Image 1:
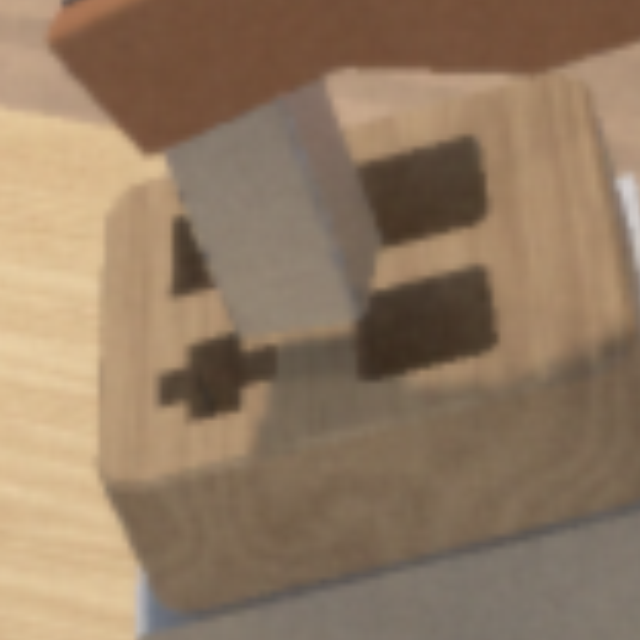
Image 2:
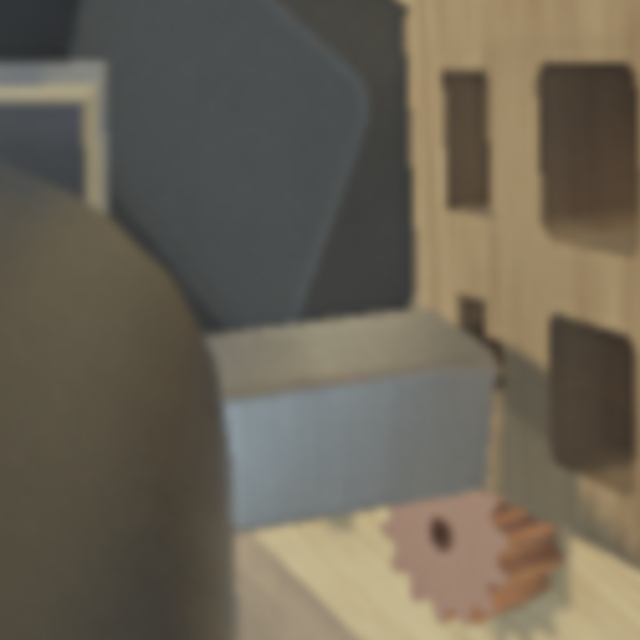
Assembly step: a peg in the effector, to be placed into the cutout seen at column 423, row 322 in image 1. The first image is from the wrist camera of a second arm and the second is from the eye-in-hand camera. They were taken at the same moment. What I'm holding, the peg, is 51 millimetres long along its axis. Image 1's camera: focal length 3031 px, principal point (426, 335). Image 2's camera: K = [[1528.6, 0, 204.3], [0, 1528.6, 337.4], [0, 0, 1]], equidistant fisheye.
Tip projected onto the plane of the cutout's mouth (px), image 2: (535, 386)
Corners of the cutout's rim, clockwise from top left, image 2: (547, 310), (636, 336), (635, 501), (548, 461)
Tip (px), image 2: (455, 398)
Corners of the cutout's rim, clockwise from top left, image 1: (351, 296), (487, 261), (499, 350), (357, 386)
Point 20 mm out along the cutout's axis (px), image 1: (373, 182)
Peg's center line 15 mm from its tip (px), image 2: (318, 419)
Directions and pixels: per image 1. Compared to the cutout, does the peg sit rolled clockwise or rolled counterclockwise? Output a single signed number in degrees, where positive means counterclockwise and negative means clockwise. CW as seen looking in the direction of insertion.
-10
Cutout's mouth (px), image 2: (590, 402)
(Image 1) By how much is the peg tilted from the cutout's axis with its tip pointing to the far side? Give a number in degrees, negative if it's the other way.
0
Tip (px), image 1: (308, 284)
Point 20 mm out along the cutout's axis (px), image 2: (407, 432)
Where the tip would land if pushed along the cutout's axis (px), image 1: (332, 348)
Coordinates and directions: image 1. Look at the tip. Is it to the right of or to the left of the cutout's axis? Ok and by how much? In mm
10.4 mm left
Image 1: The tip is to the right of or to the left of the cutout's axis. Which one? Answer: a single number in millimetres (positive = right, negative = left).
-10.4
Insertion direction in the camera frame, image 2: [0.94, -0.12, 0.31]
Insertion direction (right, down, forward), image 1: [0.27, 0.74, 0.61]
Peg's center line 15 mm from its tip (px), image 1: (266, 176)
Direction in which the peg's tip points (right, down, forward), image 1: [0.27, 0.74, 0.61]
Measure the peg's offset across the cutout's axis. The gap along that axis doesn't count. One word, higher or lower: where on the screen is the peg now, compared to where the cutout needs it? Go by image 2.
higher
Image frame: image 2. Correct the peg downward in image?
Yes
